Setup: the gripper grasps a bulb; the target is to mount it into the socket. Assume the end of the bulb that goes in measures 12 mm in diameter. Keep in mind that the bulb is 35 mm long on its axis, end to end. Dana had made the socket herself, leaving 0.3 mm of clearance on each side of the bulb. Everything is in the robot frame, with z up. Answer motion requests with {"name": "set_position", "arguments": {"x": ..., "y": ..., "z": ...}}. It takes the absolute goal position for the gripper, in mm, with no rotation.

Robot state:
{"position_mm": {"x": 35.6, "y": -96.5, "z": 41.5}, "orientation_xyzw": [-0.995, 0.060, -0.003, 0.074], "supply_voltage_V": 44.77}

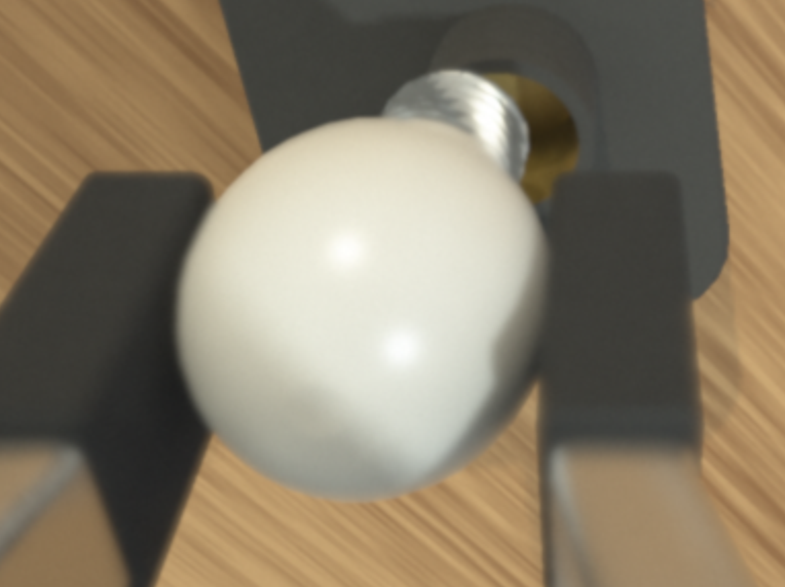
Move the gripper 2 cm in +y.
{"name": "set_position", "arguments": {"x": 35.6, "y": -76.5, "z": 41.5}}
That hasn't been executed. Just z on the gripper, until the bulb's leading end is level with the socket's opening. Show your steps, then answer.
Now at {"x": 35.6, "y": -96.5, "z": 41.5}
Move by {"x": 0.0, "y": 0.0, "z": -2.0}
x: 35.6 + 0.0 = 35.6
y: -96.5 + 0.0 = -96.5
z: 41.5 - 2.0 = 39.5
Final answer: {"name": "set_position", "arguments": {"x": 35.6, "y": -96.5, "z": 39.5}}
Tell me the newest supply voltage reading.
44.77 V
